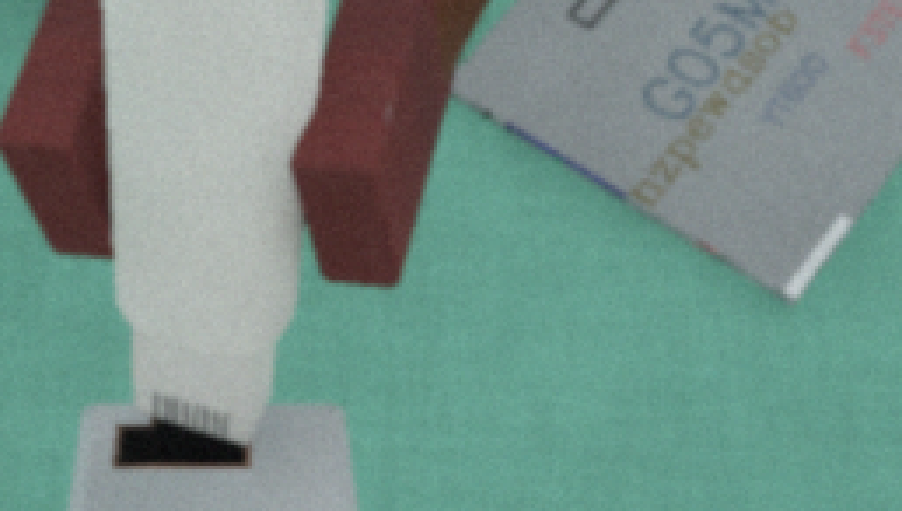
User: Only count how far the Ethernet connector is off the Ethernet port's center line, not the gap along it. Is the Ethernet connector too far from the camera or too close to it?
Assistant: Too far from the camera, by 3.7 mm.
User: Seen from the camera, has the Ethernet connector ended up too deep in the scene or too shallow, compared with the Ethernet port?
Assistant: Too deep
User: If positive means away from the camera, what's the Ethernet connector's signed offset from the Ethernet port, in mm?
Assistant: +3.7 mm
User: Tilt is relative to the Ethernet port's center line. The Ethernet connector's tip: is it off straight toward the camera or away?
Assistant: Away, by 22°.
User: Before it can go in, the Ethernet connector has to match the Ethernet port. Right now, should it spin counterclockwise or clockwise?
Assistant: counterclockwise
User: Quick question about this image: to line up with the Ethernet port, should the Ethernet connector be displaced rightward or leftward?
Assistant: It should be displaced leftward.
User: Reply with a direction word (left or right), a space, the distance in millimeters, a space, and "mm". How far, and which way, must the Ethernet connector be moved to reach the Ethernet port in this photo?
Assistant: left 2.0 mm
